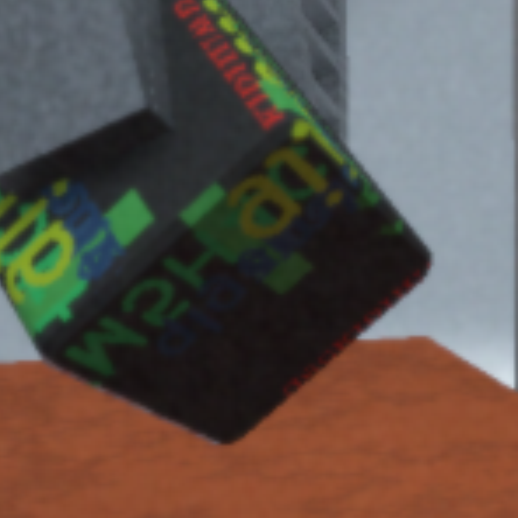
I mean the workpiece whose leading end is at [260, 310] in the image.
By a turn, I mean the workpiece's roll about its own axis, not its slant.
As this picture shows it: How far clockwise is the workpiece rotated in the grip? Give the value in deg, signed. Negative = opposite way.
-1

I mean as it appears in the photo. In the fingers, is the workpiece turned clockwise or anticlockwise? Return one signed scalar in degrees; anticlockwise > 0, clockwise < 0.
1
